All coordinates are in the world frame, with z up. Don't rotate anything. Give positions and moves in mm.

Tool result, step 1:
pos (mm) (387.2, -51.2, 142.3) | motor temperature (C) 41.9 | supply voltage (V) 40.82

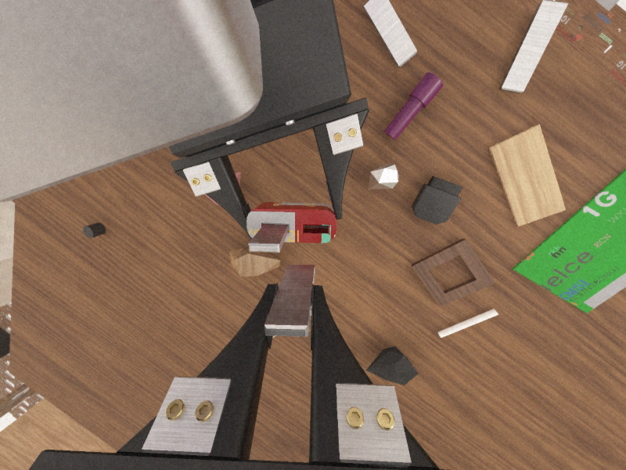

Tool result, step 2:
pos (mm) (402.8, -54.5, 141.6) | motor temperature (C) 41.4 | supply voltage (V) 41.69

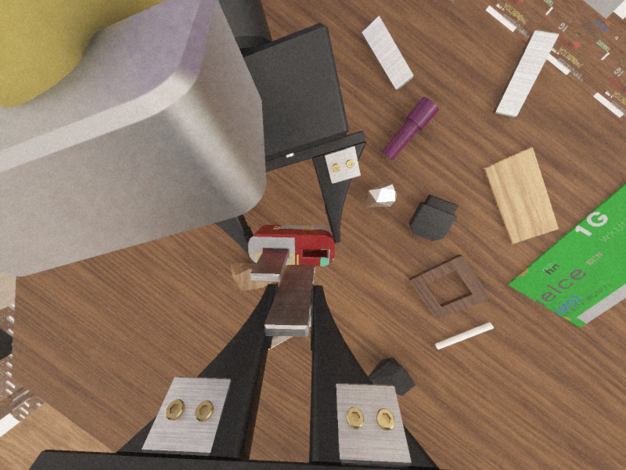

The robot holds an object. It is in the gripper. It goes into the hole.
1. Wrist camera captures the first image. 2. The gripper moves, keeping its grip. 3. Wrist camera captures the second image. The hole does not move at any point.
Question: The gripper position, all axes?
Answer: (402.8, -54.5, 141.6)
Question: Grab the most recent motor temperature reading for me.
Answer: 41.4 C
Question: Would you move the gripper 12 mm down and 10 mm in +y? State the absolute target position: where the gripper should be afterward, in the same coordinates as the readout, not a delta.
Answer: (402.8, -44.5, 129.6)
